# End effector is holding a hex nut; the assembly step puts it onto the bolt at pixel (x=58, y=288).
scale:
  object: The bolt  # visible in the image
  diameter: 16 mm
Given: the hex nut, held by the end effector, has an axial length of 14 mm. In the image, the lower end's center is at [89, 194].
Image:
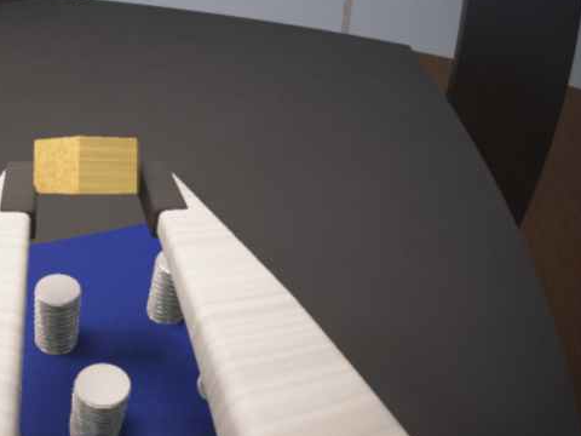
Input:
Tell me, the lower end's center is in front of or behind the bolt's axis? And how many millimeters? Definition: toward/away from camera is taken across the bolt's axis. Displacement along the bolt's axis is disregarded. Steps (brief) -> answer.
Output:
Lower end at [89, 194], bolt at [58, 288]
Gap along the axis ≈ 47.4 mm
Pushed straight on, it lands at [80, 318]
Its miss has a component of 28.8 px toward the viewer
Scale that way ≈ 2.11 px/mm
Offset = 28.8 / 2.11 = 13.6 mm
=> In front, 13.6 mm

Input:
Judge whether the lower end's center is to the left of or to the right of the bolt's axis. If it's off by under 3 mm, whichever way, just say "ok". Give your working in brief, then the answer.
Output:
Lower end at [89, 194], bolt at [58, 288]
Gap along the axis ≈ 47.4 mm
Pushed straight on, it lands at [80, 318]
Its miss has a component of 23.6 px to the right
Scale that way ≈ 3.07 px/mm
Offset = 23.6 / 3.07 = 7.7 mm
=> Right

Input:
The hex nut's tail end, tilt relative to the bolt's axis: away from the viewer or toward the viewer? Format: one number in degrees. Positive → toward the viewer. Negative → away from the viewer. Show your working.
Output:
If it were straight, the hex nut would be seen about 58° from end-on
It's seen about 89° from end-on
Its tail end leans 89 - 58 = 31° away from the viewer, so its lower end points toward the viewer
=> -31
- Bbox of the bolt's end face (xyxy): [36, 274, 79, 303]
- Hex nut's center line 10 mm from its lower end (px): [89, 156]
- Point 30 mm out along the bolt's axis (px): [60, 217]
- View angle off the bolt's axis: 46°
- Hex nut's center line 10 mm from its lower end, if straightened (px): [91, 160]
